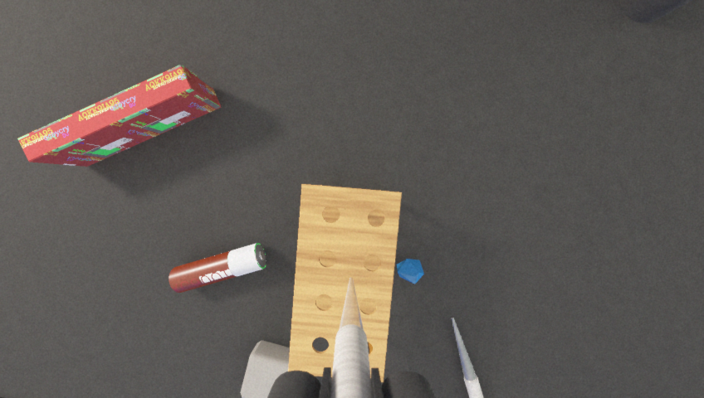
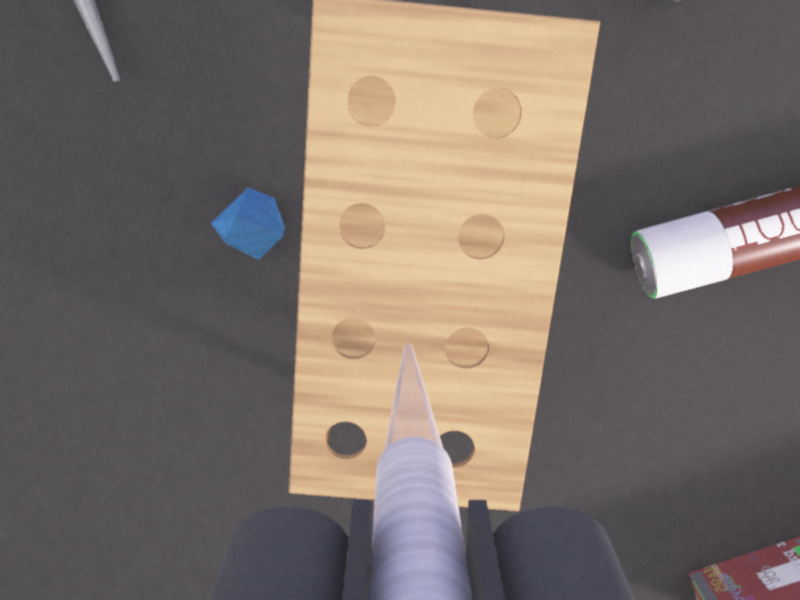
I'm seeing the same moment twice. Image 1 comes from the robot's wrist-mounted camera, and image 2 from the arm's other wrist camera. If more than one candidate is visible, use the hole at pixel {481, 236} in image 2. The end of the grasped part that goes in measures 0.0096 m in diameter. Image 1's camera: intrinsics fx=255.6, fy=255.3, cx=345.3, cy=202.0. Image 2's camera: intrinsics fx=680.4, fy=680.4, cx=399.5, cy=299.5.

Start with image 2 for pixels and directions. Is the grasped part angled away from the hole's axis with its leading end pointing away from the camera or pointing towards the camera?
Away
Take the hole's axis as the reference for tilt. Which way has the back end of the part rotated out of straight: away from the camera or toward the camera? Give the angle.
Toward the camera, 2°
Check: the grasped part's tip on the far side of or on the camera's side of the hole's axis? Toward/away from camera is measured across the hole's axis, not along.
Far side
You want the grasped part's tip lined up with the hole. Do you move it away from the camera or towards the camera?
Towards
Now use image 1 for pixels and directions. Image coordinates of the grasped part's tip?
(351, 278)
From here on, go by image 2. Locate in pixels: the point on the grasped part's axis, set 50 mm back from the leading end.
(413, 458)
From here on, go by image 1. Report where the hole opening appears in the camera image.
(323, 302)
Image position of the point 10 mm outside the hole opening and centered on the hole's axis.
(322, 310)
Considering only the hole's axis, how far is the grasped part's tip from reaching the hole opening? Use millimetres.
16.3 mm
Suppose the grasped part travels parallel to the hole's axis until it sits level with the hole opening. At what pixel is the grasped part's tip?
(351, 269)
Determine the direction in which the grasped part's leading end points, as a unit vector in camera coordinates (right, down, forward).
[0.02, -0.09, 1.00]
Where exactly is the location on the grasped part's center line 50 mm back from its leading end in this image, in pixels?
(351, 333)
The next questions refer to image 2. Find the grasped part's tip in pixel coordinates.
(408, 346)
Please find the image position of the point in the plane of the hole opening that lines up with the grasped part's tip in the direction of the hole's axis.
(407, 322)
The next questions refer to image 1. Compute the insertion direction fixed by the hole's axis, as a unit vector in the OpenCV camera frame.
[0.02, -0.06, 1.00]
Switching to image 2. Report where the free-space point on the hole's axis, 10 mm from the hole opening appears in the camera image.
(486, 246)
